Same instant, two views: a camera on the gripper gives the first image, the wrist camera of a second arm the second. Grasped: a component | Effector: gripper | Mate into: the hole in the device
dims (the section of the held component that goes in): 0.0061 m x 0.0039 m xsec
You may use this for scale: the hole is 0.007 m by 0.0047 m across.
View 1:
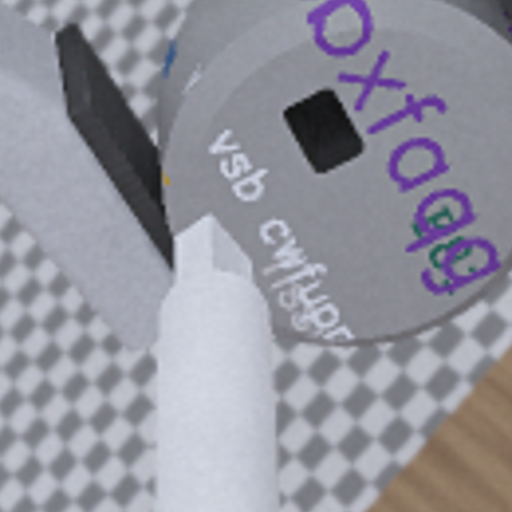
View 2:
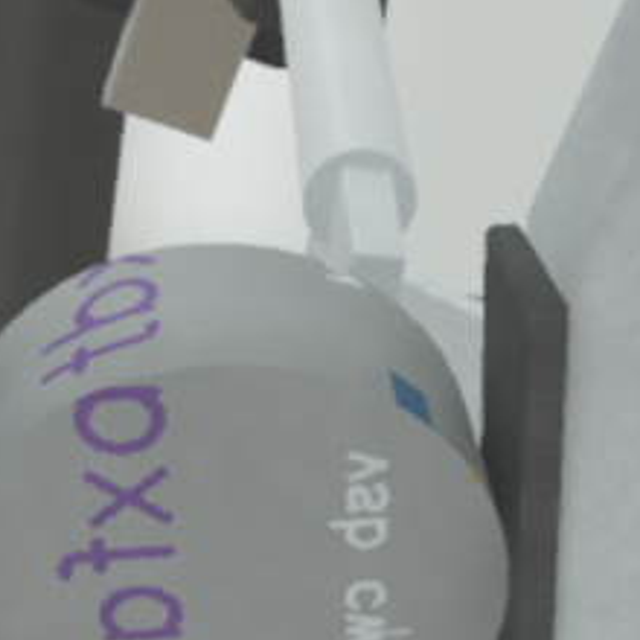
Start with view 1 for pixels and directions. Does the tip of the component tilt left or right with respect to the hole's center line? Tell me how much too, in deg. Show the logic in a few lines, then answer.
Tip at (214, 250)
30 mm back along its center line: (216, 436)
If it were straight, that would be at (239, 448)
The difference has a component of 20.5 px left
At about 13.48 px/mm, that's 20.5 / 13.48 = 1.5 mm
Its tail end leans asin(1.5 / 30) = 3° that way, so its tip points right
Answer: 3° right
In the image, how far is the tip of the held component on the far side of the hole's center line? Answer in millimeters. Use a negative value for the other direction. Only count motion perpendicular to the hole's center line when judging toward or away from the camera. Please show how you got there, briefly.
View 1: tip at (214, 250), hole at (324, 131)
View 2: tip at (373, 291), hole at (215, 372)
Let g be the gap along the axis, d the offset away from view 1's camera, and s the offset to the right in view 1
s ≈ -11.0 mm
In view 1 it looks 7.4 mm out along the axis: 0.46 g + 0.89 d + 0.05 s = 7.4
In view 2 it looks 4.8 mm out along the axis: 0.53 g - 0.81 d - 0.26 s = 4.8
Solving: g = 9.7 mm, d = 3.9 mm
Answer: 3.9
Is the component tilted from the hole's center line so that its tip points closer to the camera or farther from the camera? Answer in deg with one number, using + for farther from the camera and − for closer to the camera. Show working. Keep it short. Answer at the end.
If it were straight, the component would be seen about 29° from end-on
It's seen about 27° from end-on
Its tail end leans 29 - 27 = 2° closer to the camera, so its tip points farther from the camera
Answer: 2
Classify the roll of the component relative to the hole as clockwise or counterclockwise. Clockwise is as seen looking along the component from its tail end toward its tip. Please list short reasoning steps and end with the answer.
Across its tip, its midline runs from (195, 262) to (232, 237)
Matched to the hole, that would run from (193, 260) to (234, 240)
So it's rolled about 9° counterclockwise
Answer: Counterclockwise
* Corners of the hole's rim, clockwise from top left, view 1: (281, 112), (330, 86), (366, 150), (318, 175)
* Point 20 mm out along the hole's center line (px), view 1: (349, 245)
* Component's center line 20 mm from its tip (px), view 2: (352, 152)
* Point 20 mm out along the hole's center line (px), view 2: (202, 228)
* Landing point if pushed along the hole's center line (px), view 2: (390, 365)
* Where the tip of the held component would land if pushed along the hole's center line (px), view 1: (206, 195)
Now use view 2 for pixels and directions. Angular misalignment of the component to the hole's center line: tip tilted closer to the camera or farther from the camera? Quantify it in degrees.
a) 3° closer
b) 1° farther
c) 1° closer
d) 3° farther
d
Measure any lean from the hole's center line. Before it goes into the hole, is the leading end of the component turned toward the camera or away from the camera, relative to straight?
away
